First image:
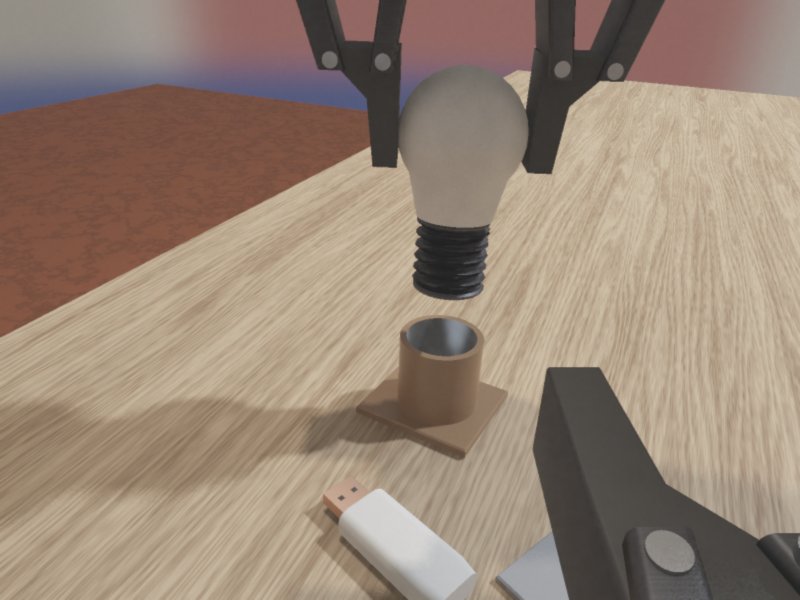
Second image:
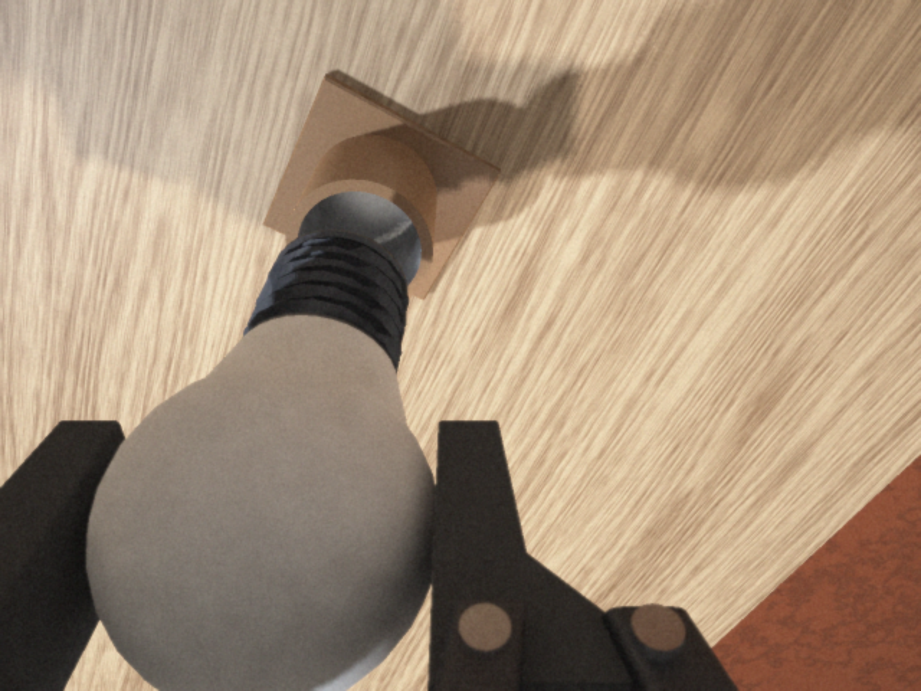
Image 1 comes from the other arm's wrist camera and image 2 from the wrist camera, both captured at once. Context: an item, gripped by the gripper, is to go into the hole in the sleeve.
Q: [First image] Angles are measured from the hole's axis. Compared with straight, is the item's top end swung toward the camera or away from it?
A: The top end is swung away from the camera.
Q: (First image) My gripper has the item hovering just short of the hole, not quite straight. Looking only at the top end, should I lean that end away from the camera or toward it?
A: Toward the camera.
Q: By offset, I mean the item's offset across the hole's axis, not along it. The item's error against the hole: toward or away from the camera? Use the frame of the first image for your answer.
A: Toward
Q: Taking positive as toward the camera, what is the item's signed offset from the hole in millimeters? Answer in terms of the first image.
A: +4.3 mm
